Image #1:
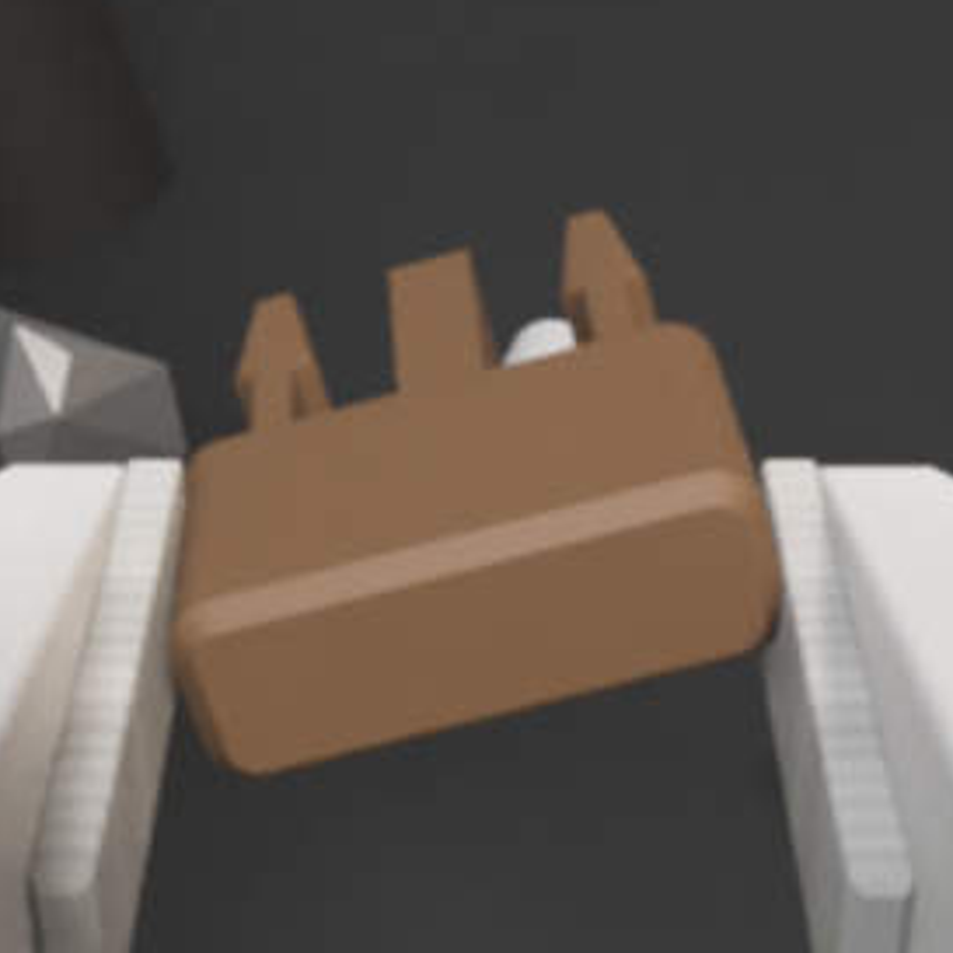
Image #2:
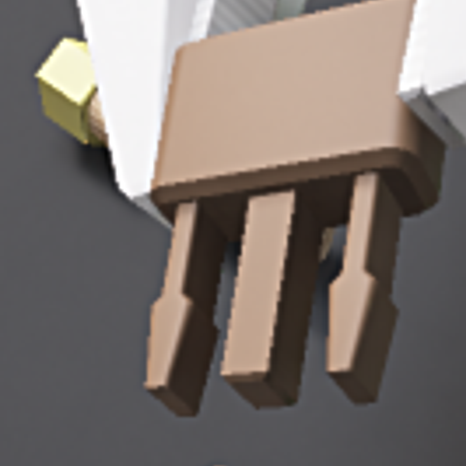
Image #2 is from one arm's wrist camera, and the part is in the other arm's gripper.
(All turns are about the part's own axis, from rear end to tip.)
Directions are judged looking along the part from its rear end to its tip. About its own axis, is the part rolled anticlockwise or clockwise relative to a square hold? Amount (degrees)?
anticlockwise, 15 degrees
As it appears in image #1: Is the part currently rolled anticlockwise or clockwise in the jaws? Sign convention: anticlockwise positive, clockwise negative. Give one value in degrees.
15
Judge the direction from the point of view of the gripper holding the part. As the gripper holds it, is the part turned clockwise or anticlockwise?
anticlockwise
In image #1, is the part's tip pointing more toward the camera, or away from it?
away
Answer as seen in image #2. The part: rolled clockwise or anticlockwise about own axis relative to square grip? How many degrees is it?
clockwise, 15 degrees
